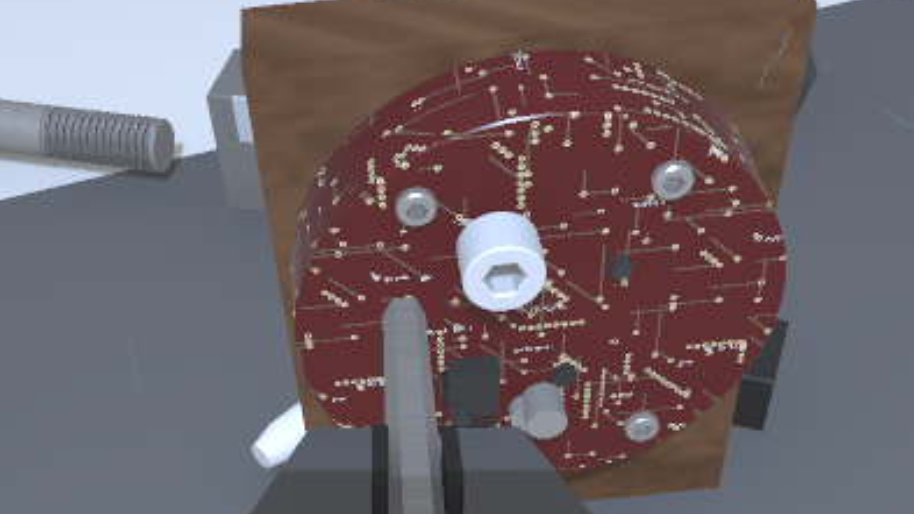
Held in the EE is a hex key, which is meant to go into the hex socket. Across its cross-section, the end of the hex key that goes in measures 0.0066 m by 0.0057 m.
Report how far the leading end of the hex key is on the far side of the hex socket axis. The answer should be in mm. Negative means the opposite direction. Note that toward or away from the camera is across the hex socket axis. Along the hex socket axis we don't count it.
-5.2

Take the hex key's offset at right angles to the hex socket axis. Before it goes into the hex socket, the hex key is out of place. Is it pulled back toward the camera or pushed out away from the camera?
Pulled back

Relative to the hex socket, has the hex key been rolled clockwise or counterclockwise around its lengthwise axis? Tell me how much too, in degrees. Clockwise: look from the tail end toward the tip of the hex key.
clockwise, 5°

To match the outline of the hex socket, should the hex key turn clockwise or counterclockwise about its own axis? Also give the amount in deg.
counterclockwise, 5°

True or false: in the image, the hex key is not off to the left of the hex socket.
False

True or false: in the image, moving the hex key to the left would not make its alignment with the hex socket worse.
False

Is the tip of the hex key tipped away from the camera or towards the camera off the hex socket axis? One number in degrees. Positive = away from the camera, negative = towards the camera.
21

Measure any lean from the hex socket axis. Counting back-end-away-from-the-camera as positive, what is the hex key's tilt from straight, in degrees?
-21 degrees

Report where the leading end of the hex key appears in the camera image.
(404, 313)

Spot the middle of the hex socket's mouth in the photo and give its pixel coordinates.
(504, 280)

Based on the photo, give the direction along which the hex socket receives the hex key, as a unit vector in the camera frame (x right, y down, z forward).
[-0.07, -0.76, 0.64]

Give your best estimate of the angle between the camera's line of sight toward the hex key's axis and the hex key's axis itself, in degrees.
22°

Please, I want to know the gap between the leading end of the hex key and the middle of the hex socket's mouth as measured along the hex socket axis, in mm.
9.1 mm

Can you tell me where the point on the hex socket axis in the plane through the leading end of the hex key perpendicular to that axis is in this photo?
(512, 319)

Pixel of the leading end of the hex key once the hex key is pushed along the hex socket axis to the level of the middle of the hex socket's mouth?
(399, 274)
